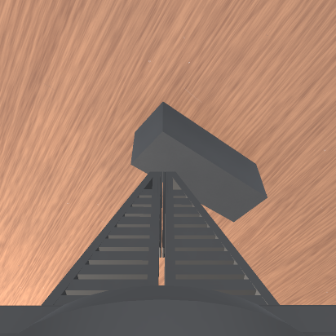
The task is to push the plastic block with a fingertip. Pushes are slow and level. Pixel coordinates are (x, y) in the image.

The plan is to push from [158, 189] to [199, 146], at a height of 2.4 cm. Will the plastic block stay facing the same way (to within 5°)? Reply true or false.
false
